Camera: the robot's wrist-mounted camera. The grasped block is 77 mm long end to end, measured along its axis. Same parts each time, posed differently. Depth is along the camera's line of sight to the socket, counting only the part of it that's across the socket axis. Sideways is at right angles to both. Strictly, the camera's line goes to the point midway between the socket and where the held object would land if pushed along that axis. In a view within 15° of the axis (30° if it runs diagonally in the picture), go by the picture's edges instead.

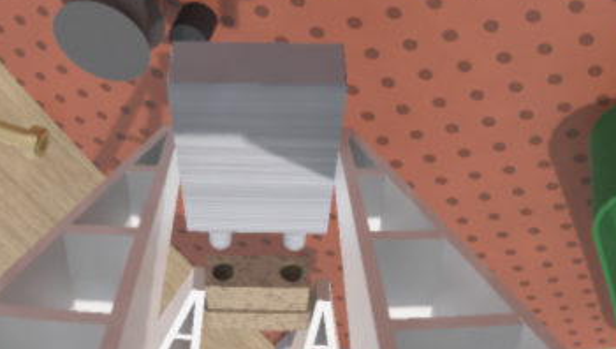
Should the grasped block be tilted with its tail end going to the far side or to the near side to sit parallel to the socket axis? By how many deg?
0.0°
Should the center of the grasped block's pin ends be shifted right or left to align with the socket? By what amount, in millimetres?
0.0 mm
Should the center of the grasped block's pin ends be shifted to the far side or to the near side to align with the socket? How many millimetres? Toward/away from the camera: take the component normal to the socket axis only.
0.0 mm
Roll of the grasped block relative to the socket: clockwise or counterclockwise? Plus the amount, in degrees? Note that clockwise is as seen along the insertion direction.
0.0°

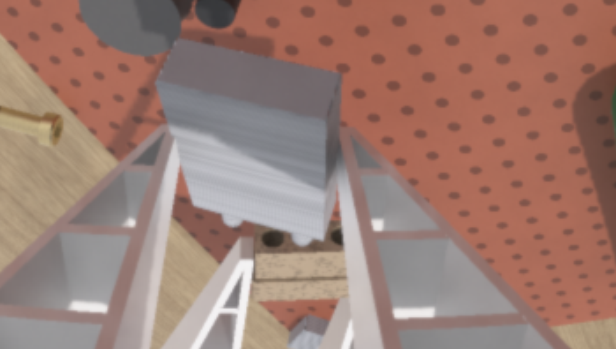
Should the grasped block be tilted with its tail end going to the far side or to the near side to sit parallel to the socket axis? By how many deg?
Far side, 6.8°
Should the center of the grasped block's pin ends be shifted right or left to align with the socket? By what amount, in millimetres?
Right, 12.6 mm
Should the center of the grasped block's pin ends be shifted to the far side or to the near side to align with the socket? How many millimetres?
Far side, 3.4 mm
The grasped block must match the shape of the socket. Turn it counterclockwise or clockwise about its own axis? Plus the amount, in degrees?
Counterclockwise, 20.1°

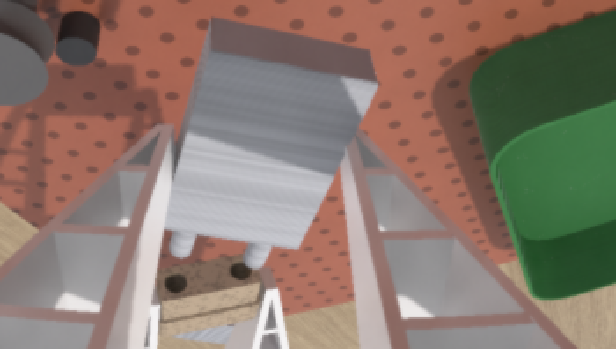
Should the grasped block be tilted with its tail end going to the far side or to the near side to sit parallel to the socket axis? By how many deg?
Near side, 12.5°
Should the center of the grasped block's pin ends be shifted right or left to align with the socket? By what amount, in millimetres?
Left, 1.7 mm
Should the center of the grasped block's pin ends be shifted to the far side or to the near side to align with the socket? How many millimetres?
Far side, 5.3 mm
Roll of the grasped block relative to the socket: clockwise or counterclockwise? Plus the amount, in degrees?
Clockwise, 16.2°

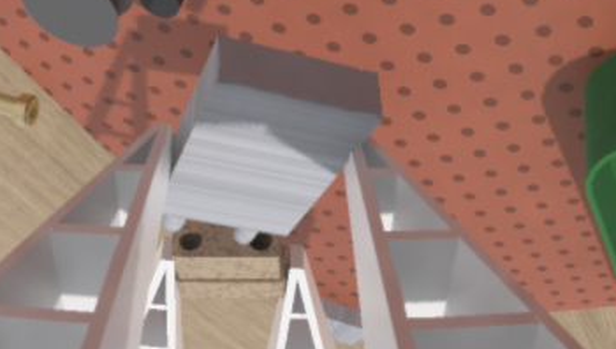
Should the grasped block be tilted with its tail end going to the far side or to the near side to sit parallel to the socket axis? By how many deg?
Far side, 5.2°
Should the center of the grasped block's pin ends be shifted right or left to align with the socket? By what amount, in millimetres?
Right, 4.7 mm
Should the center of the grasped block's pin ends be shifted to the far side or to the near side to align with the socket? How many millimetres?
Far side, 0.4 mm
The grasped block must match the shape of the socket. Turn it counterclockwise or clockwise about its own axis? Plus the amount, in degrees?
0.0°

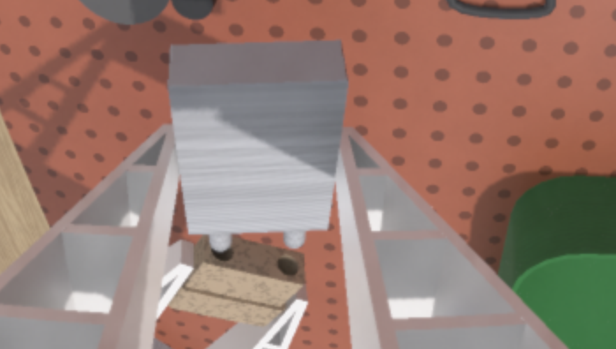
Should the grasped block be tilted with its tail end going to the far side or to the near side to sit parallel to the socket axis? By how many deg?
Far side, 14.5°
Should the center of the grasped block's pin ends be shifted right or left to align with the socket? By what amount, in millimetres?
Right, 3.0 mm
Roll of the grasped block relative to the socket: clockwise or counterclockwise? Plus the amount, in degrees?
Counterclockwise, 3.5°

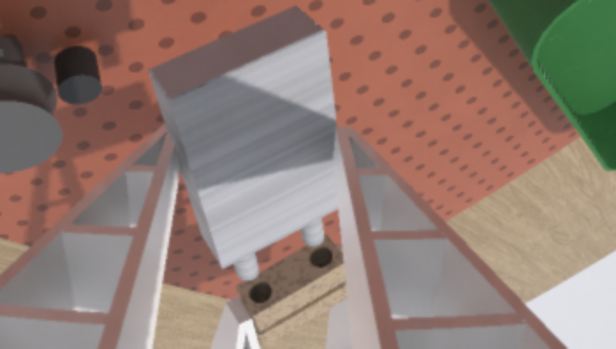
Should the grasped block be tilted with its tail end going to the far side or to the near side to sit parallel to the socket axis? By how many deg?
Near side, 14.5°
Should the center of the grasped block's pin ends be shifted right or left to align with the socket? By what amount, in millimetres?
Right, 1.6 mm
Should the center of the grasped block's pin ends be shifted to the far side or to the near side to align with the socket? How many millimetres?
Near side, 1.1 mm
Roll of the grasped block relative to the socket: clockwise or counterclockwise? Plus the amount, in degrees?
Clockwise, 0.4°
